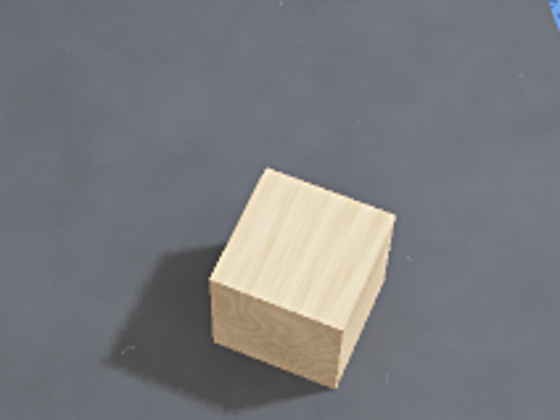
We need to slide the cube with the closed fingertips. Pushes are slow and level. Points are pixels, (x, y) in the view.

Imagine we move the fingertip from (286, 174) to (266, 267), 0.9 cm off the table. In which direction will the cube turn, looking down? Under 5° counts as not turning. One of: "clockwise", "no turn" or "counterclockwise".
counterclockwise
